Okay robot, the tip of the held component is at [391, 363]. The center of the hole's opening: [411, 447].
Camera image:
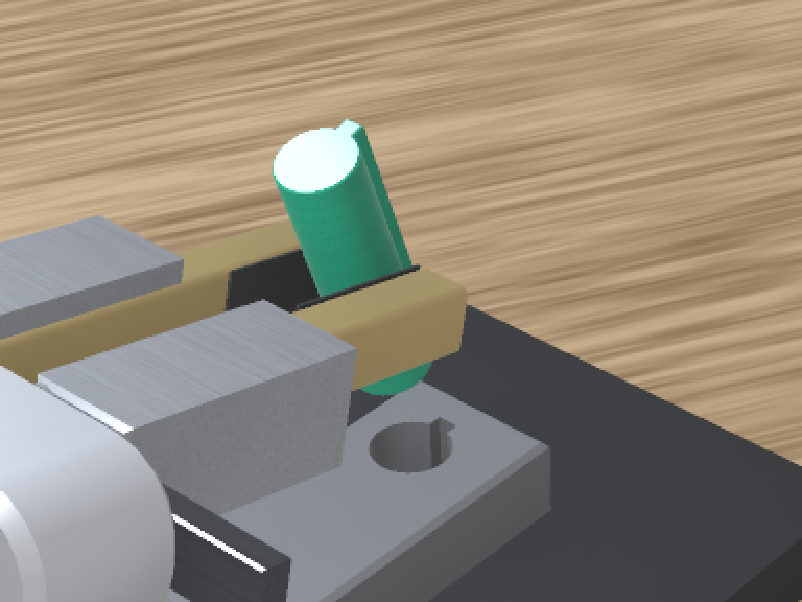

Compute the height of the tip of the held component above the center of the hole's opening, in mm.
23.4
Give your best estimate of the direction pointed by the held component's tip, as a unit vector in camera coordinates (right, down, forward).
[0.20, 0.69, 0.70]
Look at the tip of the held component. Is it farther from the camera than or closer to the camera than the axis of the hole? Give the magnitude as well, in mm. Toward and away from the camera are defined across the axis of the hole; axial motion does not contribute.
5.4 mm closer
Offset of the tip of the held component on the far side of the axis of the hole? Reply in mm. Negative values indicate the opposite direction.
-5.4
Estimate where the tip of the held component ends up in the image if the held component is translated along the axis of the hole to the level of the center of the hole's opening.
[396, 465]
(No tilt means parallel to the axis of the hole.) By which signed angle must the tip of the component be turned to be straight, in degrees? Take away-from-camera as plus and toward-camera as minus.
-13°
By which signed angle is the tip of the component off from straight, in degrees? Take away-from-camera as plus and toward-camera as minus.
+13°
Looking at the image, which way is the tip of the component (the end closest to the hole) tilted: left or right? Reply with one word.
right
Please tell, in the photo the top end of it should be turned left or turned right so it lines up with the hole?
right
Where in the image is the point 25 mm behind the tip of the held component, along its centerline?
[358, 274]
